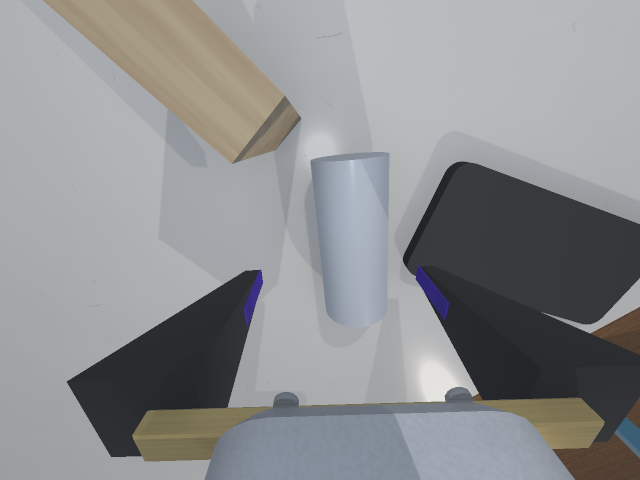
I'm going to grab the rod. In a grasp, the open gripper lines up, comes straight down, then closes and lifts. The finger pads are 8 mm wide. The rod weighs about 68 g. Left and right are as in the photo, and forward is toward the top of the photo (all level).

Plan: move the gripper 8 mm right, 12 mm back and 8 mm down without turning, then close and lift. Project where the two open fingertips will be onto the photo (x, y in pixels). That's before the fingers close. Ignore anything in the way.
(282, 287) and (422, 284)

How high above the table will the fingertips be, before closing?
21 mm

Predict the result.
It's held firmly, and lifts cleanly.
